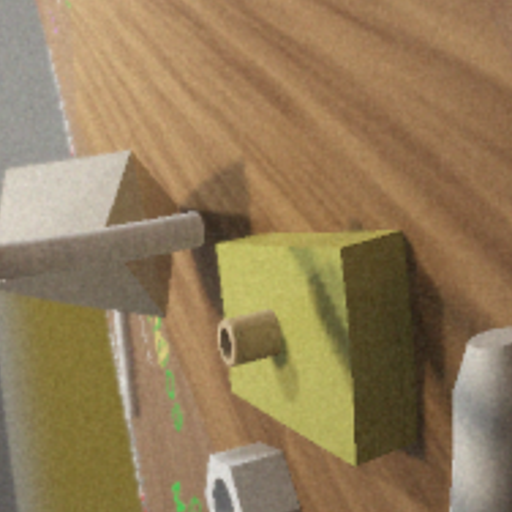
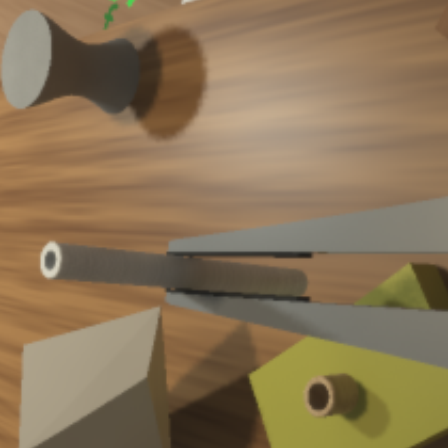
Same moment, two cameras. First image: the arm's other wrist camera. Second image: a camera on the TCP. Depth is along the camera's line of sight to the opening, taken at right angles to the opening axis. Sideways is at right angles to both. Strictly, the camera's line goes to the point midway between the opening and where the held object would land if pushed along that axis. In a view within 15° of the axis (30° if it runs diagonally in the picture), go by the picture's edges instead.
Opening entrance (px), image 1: (225, 343)
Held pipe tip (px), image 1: (197, 229)
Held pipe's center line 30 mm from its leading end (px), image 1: (56, 253)
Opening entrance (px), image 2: (318, 396)
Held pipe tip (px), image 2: (296, 283)
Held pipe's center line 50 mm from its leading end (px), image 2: (168, 271)
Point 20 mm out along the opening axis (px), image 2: (271, 402)
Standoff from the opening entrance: 7.4 mm
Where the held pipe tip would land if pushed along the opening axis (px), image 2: (313, 283)
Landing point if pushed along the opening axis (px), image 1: (230, 222)

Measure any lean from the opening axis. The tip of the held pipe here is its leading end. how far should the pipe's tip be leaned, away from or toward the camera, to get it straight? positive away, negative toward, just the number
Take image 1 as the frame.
-4°

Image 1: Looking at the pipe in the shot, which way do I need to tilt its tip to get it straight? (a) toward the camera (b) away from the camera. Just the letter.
a

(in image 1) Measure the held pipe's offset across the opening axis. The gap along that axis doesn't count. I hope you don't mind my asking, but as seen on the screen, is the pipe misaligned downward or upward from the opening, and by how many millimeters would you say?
Upward, 26.1 mm

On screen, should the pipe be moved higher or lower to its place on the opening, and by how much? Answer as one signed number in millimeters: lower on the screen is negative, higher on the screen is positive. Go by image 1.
-26.1 mm

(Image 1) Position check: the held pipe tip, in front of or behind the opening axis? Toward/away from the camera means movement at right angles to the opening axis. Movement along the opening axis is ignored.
In front

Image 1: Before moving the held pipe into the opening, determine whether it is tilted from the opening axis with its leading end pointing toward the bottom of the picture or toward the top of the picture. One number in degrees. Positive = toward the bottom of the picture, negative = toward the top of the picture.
-1

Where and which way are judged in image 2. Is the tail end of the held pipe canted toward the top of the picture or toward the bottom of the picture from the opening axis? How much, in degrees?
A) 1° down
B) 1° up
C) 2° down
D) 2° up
D

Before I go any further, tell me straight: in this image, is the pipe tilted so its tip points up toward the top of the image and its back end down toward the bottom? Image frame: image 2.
No
